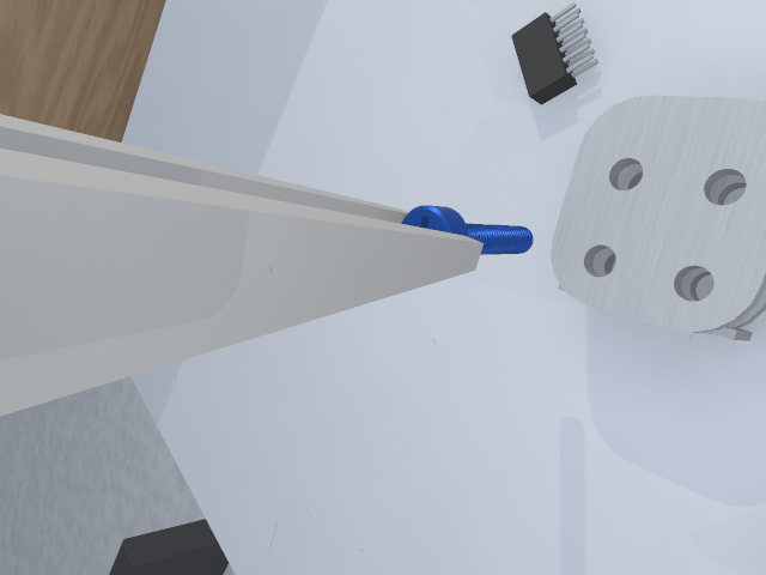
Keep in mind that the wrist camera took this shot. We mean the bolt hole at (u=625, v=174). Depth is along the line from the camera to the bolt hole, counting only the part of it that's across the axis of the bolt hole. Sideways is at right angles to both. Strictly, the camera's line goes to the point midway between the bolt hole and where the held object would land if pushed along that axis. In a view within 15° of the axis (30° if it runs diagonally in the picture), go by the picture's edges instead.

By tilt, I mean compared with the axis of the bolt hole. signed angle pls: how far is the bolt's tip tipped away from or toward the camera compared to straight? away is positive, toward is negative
+4°
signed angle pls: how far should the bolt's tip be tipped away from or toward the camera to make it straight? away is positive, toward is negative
-4°
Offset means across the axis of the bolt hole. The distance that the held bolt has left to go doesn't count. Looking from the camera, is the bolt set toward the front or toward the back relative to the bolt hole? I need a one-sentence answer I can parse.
It is set toward the back.
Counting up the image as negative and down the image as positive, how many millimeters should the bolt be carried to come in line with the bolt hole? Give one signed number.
-33.9 mm
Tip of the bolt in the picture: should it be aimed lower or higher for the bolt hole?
lower
